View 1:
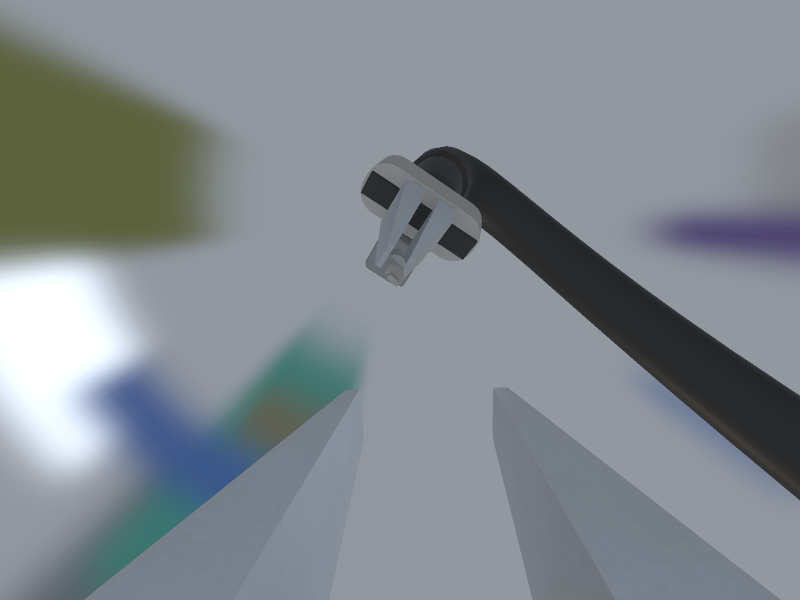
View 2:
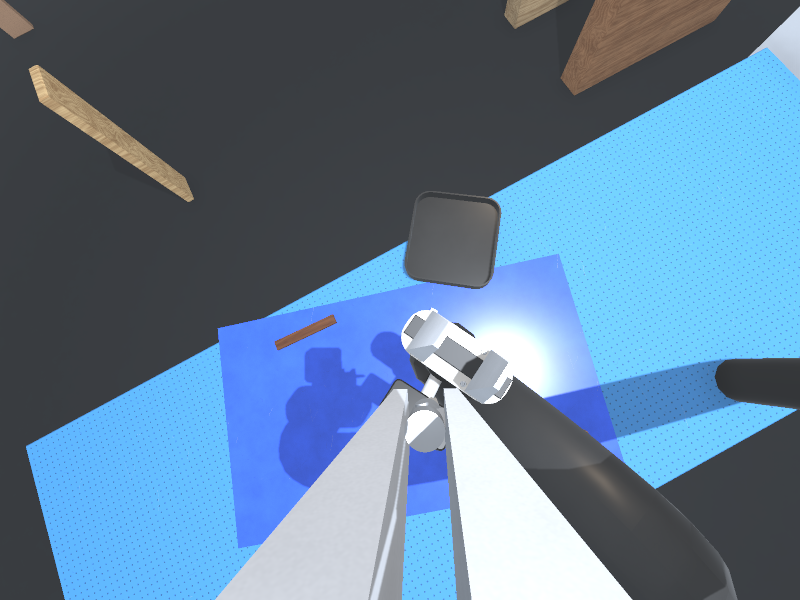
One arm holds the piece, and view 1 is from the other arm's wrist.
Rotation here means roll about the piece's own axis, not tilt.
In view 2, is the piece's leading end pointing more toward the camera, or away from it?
away
